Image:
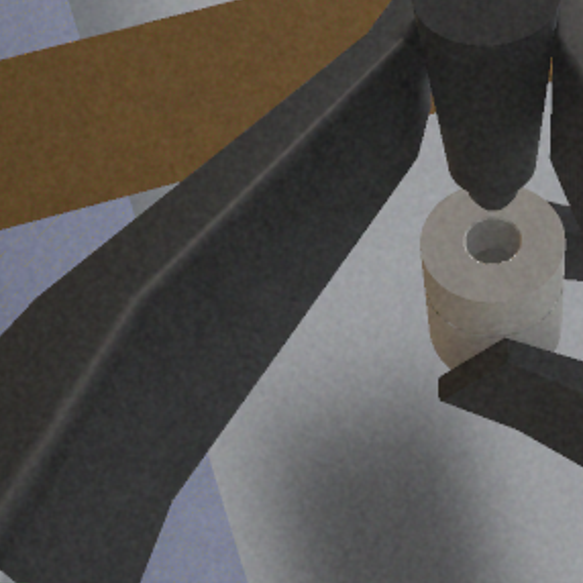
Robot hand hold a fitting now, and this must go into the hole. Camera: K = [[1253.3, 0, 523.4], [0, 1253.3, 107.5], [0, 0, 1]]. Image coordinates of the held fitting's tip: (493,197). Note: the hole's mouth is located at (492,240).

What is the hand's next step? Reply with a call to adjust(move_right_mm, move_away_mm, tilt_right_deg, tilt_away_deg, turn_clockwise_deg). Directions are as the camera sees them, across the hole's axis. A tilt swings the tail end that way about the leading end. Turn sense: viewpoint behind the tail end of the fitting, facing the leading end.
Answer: adjust(-0.3, 0.0, 0, 0, 0)
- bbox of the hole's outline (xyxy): [465, 218, 520, 263]
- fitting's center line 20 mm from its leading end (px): (490,108)
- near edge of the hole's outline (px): (493,263)
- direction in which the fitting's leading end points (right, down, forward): [0.00, 0.66, 0.76]
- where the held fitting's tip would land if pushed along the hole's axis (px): (494,240)
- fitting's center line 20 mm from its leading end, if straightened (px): (490,108)
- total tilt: 0 degrees
